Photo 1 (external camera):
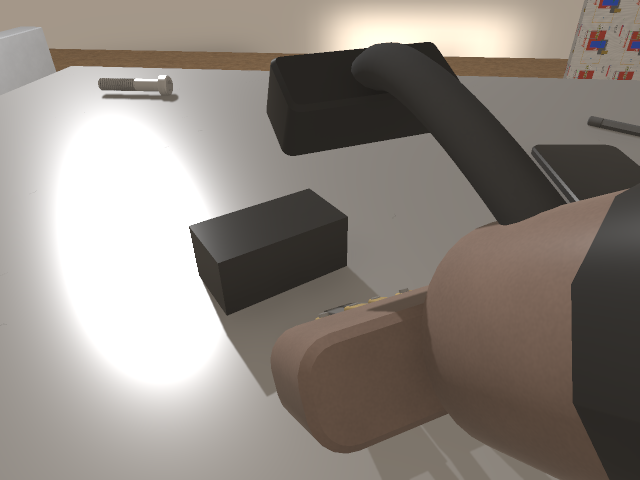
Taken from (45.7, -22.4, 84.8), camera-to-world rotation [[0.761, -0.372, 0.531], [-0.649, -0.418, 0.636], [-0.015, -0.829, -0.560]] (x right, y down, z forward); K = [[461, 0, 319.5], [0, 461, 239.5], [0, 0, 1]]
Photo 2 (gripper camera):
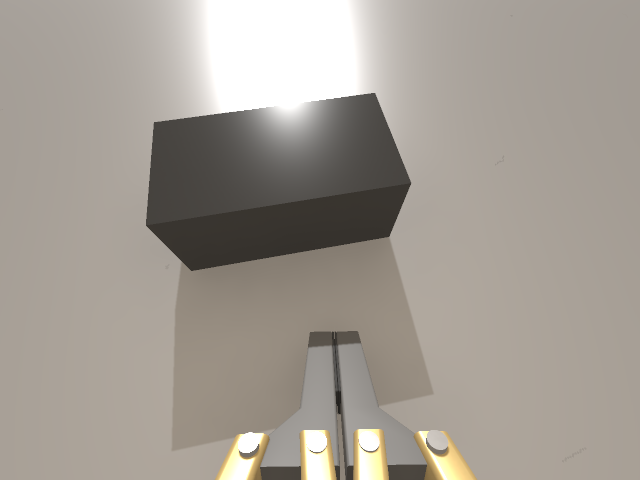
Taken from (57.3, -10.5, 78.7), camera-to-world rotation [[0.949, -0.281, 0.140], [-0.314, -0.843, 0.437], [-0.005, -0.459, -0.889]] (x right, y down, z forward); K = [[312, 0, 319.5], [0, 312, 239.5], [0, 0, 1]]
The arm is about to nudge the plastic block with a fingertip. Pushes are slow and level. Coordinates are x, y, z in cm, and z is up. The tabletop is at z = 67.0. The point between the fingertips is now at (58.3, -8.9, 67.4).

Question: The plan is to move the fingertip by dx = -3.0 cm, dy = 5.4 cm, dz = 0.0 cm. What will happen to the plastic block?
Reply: It slides, and turns clockwise by about 20° (seen from above).

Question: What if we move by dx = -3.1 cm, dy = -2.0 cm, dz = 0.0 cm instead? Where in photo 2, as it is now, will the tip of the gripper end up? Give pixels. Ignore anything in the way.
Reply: (261, 440)

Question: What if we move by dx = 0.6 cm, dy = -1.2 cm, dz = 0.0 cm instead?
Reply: (364, 371)
